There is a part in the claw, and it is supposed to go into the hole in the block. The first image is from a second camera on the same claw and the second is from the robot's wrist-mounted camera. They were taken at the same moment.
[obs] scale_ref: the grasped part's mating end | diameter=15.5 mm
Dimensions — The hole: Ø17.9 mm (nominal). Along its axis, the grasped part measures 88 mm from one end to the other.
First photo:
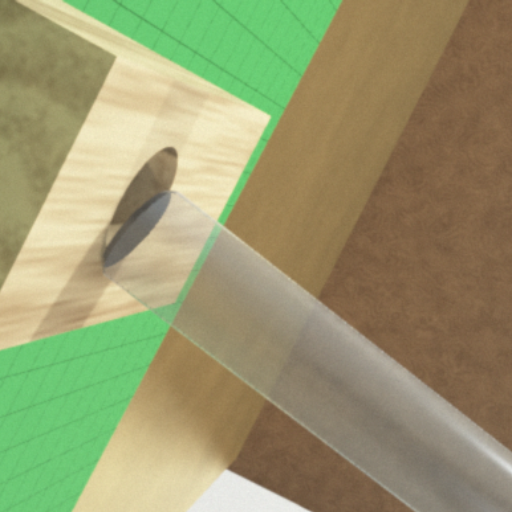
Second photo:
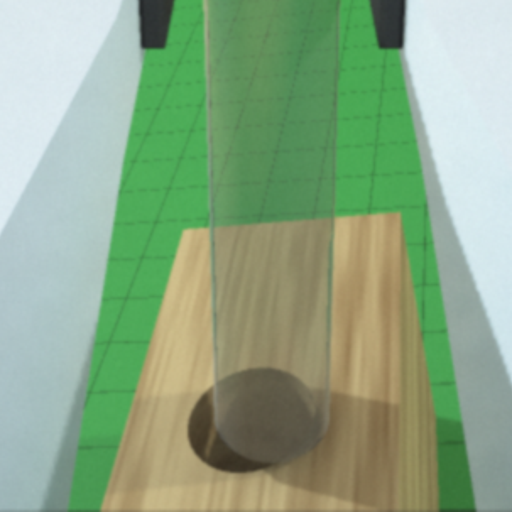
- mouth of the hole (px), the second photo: x=250, y=417

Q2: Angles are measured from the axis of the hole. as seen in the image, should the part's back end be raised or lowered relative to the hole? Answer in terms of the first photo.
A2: it should be raised.
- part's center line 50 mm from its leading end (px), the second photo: x=272, y=98
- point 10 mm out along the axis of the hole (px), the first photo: x=208, y=236
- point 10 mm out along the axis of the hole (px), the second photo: x=236, y=361
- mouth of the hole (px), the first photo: x=143, y=202
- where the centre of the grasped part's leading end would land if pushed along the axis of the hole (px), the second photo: x=273, y=427
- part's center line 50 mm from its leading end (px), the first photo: x=418, y=446
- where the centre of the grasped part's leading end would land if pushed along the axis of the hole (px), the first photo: x=127, y=224
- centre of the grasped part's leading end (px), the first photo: x=136, y=229
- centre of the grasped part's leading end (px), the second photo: x=272, y=419

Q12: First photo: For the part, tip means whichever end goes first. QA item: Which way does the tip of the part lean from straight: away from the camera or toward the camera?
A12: The tip leans 2° toward the camera.

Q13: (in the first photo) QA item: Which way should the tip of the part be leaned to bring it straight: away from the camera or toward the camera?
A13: The tip should be leaned 2° away from the camera.

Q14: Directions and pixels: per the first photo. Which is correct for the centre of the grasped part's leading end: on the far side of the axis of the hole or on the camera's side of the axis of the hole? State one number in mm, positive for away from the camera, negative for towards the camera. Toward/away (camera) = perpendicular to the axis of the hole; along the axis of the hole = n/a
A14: -1

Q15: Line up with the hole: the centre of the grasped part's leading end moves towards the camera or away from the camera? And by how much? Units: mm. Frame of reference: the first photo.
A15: away, 1 mm
